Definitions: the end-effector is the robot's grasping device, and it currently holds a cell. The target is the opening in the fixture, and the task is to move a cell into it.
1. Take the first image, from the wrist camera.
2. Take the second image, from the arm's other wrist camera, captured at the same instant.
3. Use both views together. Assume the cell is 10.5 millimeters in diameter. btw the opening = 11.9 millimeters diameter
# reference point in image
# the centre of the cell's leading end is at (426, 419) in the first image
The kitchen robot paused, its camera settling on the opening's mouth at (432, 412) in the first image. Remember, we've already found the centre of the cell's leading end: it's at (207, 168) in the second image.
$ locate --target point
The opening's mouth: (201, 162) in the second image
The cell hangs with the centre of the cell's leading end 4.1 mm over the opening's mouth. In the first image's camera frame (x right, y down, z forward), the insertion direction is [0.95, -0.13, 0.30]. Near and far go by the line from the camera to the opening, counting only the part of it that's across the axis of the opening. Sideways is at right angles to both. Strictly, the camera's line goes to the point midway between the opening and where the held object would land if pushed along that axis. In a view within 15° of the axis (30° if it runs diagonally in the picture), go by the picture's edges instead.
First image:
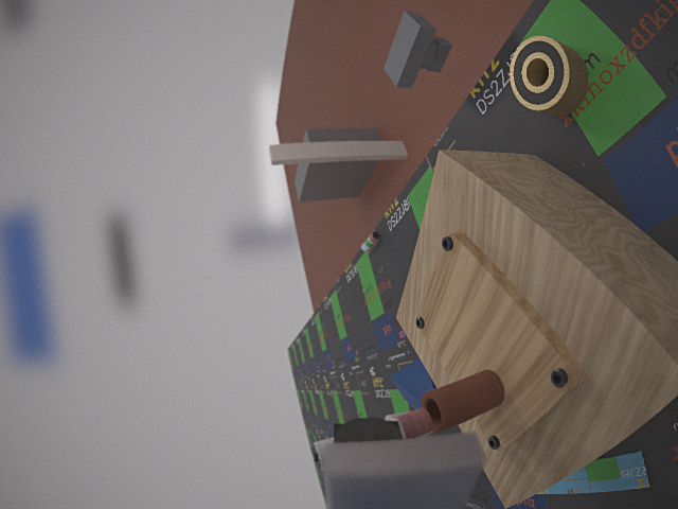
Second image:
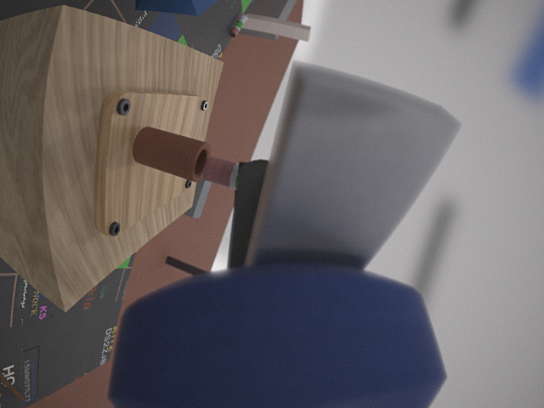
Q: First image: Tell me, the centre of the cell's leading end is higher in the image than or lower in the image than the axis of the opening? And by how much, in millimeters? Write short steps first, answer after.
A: Tip at (426, 419), opening at (432, 412)
Gap along the axis ≈ 4.1 mm
Pushed straight in, it lands at (435, 416)
Its miss has a component of 4.5 px toward the bottom of the picture
Scale that way ≈ 2.43 px/mm
Offset = 4.5 / 2.43 = 1.9 mm
Answer: 1.9 mm lower

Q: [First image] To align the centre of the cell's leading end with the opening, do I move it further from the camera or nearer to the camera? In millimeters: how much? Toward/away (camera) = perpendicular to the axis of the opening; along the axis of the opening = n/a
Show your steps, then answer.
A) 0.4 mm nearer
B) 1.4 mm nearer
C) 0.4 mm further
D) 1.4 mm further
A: The first image: tip at (426, 419), opening at (432, 412)
The second image: tip at (207, 168), opening at (201, 162)
Let g be the gap along the axis, d the offset away from the first image's camera, and s the offset downward in the first image
s ≈ 1.8 mm
In the first image it looks 3.0 mm out along the axis: 0.9 g + 0.45 d = 3.0
In the second image it looks 1.4 mm across the axis (down is positive): -1.0 d - 0.01 s = 1.4
Solving: g = 4.0 mm, d = -1.4 mm
Answer: D

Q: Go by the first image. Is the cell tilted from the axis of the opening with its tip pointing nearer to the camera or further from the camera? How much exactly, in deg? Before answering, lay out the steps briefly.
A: If it were straight, the cell would be seen about 65° from end-on
It's seen about 67° from end-on
Its tail end leans 67 - 65 = 2° further from the camera, so its tip points nearer to the camera
Answer: 2 degrees nearer

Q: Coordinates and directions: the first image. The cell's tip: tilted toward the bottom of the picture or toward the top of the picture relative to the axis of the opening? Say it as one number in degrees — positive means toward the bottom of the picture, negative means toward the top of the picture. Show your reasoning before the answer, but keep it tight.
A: Tip at (426, 419)
30 mm back along its center line: (354, 445)
If it were straight, that would be at (354, 443)
The difference has a component of 2.0 px toward the bottom of the picture
At about 2.65 px/mm, that's 2.0 / 2.65 = 0.8 mm
Its tail end leans asin(0.8 / 30) = 2° that way, so its tip points toward the top of the picture
Answer: -2
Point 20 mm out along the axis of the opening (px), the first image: (387, 428)
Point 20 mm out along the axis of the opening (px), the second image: (245, 176)
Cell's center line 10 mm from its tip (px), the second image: (229, 174)
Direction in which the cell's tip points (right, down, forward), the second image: [-0.95, -0.29, 0.10]
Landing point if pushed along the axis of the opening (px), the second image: (199, 165)
